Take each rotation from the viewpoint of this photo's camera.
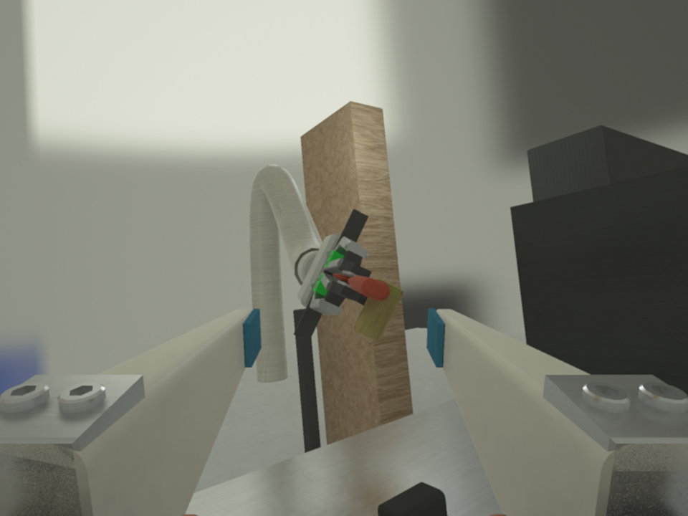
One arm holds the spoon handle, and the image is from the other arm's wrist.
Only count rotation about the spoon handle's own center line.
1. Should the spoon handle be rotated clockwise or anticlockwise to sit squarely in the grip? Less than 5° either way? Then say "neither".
Clockwise
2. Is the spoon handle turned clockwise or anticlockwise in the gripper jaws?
Anticlockwise
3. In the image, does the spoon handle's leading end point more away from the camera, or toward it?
Toward
